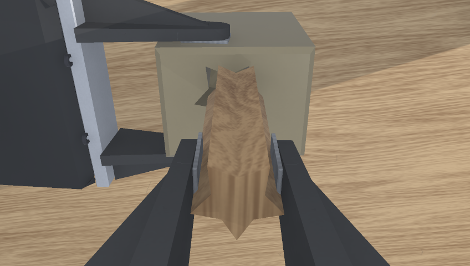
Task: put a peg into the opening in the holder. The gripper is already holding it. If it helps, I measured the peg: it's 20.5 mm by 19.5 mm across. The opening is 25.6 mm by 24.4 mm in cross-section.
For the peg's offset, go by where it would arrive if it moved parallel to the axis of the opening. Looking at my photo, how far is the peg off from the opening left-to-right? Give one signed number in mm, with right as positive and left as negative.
+3.0 mm
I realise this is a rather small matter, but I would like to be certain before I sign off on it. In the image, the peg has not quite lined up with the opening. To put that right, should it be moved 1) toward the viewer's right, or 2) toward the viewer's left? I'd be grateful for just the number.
2
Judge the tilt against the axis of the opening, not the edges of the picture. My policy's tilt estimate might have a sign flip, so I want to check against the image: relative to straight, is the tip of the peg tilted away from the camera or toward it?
The tip is tilted away from the camera.
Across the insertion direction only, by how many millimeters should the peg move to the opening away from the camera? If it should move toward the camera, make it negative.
+3.2 mm
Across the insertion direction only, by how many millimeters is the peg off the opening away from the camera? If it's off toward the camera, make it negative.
-3.2 mm
